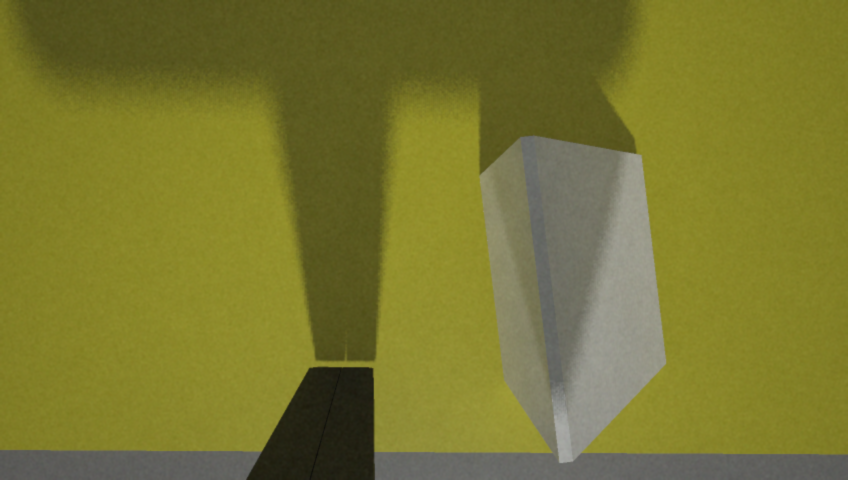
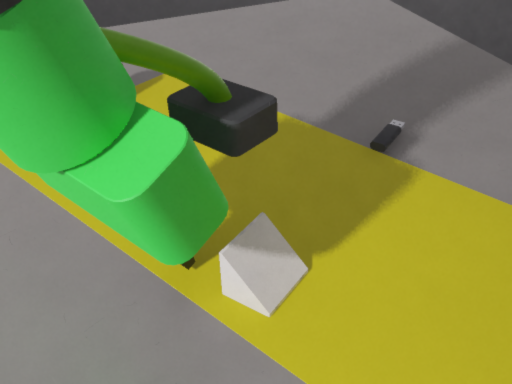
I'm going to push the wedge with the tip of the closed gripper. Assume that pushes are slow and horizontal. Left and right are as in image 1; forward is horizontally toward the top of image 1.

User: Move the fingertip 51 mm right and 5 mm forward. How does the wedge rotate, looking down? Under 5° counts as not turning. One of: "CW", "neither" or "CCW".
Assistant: CCW

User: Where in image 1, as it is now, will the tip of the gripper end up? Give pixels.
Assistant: [573, 351]

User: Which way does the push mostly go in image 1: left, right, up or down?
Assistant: right

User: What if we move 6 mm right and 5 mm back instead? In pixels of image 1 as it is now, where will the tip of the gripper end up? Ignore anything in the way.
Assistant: [369, 401]
